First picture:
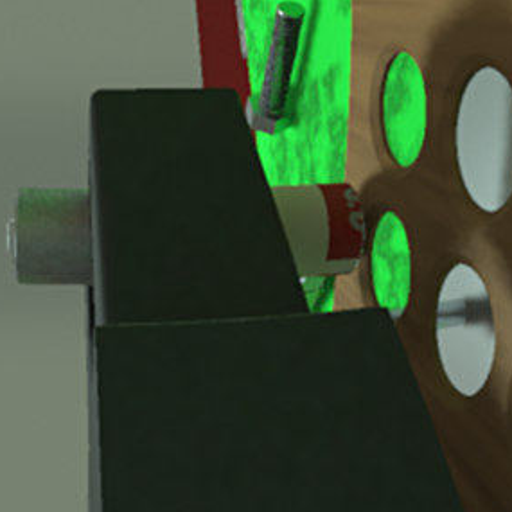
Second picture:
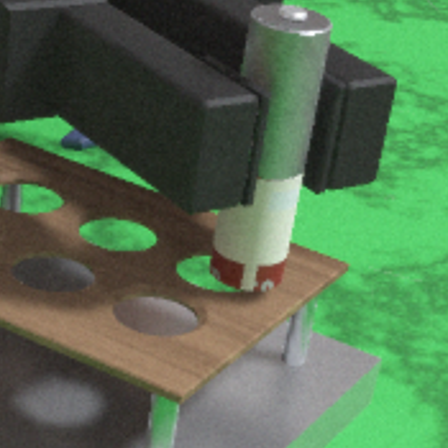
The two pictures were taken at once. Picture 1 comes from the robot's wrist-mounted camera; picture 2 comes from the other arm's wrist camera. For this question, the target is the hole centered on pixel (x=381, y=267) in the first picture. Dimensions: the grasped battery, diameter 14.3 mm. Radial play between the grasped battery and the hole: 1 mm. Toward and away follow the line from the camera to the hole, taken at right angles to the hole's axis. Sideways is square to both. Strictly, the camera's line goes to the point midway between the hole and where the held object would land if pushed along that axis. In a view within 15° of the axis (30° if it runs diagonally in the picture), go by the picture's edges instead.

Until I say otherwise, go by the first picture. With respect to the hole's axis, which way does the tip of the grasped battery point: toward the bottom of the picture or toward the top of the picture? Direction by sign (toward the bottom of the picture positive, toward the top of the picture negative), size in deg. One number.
0.0
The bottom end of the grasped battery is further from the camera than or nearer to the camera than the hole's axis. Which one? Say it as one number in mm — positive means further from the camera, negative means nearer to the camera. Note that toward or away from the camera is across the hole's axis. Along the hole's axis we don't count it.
+6.0
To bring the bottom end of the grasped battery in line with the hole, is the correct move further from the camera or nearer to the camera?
Nearer
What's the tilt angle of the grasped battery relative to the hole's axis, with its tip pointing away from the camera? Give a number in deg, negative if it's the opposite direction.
0.0
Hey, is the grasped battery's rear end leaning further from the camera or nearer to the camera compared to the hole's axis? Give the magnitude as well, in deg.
0.0 degrees
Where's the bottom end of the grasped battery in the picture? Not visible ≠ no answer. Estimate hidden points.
[348, 228]
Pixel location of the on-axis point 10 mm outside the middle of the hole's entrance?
[318, 272]
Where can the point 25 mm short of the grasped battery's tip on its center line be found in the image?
[188, 235]
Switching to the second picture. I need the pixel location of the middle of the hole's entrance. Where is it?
[217, 267]
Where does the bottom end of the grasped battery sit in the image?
[245, 274]
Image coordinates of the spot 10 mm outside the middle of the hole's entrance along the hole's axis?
[225, 221]
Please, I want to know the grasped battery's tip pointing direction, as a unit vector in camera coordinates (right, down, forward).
[-0.11, 0.80, 0.59]
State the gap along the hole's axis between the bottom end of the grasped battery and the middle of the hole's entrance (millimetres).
2.9
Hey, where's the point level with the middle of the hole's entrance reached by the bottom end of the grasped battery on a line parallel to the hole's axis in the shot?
[242, 287]
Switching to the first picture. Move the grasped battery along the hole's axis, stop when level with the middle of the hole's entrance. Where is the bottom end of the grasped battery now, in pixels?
[365, 226]
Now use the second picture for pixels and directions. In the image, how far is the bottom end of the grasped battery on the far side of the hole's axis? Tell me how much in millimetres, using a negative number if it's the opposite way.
-6.7
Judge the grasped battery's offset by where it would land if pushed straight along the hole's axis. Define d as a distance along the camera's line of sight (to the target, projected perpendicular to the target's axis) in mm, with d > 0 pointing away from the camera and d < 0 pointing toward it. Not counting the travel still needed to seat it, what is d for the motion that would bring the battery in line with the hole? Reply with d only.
6.7
